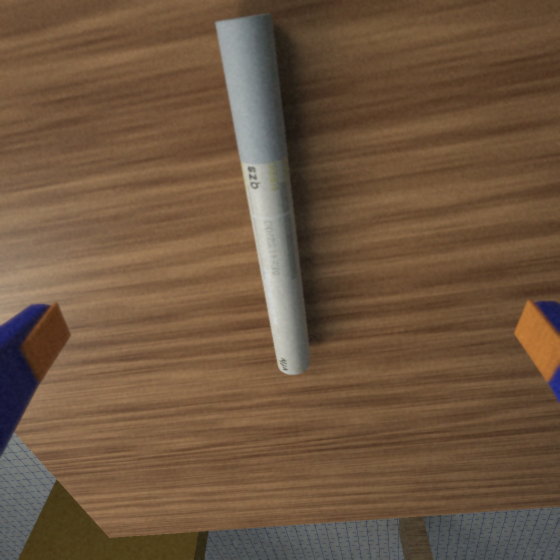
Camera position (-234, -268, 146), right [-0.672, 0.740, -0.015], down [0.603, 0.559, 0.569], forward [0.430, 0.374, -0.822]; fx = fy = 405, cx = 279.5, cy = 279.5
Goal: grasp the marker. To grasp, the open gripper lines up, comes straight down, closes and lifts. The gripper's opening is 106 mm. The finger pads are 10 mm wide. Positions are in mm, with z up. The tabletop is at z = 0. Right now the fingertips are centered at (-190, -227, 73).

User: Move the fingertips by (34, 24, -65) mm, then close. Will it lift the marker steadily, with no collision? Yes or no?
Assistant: Yes
